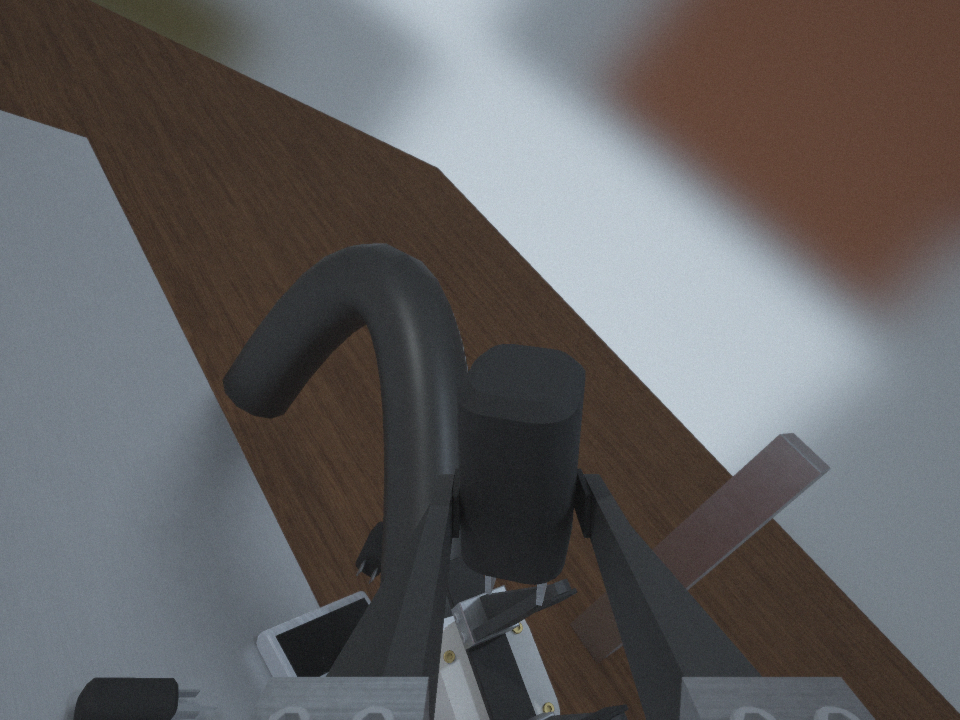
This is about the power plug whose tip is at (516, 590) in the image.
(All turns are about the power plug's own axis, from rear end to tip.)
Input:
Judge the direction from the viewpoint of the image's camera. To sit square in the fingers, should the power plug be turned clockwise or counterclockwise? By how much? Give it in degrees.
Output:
15.1° counterclockwise
